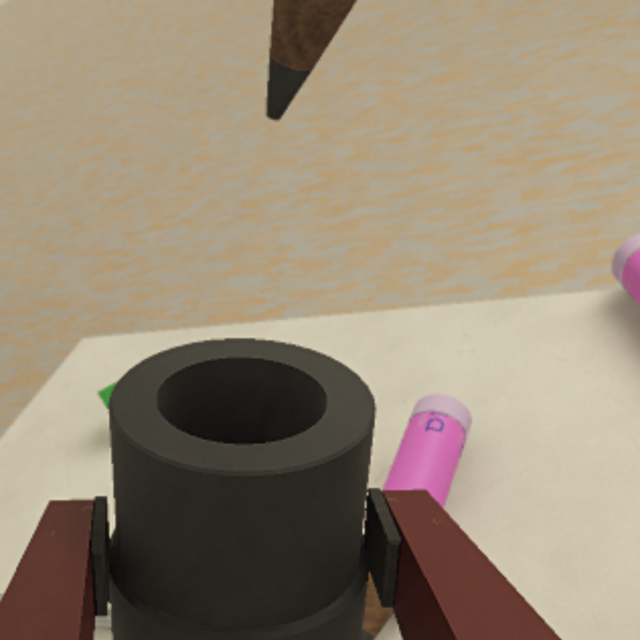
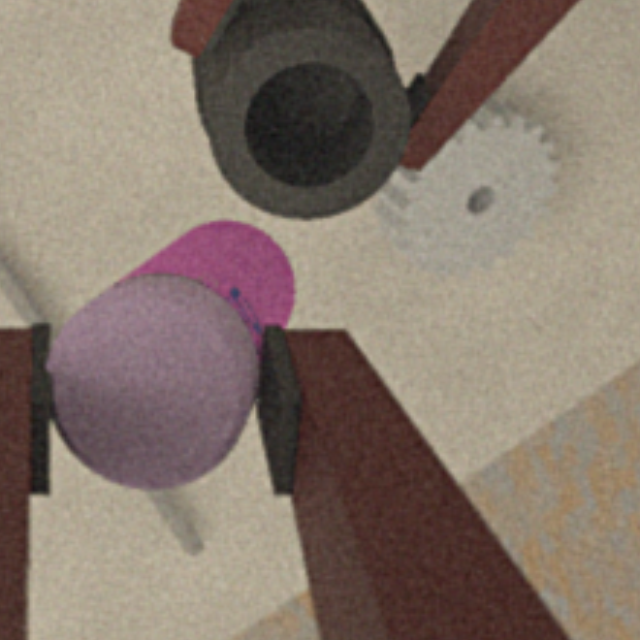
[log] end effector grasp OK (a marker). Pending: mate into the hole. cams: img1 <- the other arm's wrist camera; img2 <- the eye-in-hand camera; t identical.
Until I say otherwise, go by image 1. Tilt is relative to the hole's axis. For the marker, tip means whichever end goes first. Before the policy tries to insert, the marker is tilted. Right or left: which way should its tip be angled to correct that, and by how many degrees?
Right, 15.9 degrees

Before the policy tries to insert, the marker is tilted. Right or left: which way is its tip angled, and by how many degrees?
Left, 15.9 degrees

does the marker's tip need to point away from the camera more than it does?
no

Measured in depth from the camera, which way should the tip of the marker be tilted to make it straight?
Toward the camera

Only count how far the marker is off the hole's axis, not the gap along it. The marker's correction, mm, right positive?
-3 mm

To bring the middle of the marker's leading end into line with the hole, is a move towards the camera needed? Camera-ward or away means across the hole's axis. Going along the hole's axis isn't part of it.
yes

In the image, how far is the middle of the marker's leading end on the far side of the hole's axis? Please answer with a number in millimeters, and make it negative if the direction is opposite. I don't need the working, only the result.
18
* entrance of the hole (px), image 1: (241, 397)
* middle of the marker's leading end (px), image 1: (273, 116)
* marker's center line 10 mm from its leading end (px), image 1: (299, 37)
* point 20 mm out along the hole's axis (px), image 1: (245, 248)
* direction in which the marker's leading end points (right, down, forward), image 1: [-0.25, 0.70, 0.67]
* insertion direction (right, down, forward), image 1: [0.01, 0.82, 0.58]
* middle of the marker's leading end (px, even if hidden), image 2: (245, 264)
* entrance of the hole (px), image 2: (309, 126)
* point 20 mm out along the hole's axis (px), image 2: (322, 163)
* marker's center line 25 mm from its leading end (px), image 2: (228, 285)
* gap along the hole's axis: 30 mm
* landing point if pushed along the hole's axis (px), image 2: (234, 199)
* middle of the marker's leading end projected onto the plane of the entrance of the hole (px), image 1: (264, 335)

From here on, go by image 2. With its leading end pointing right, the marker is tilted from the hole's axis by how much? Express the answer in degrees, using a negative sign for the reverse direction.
4.7

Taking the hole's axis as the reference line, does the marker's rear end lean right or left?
left
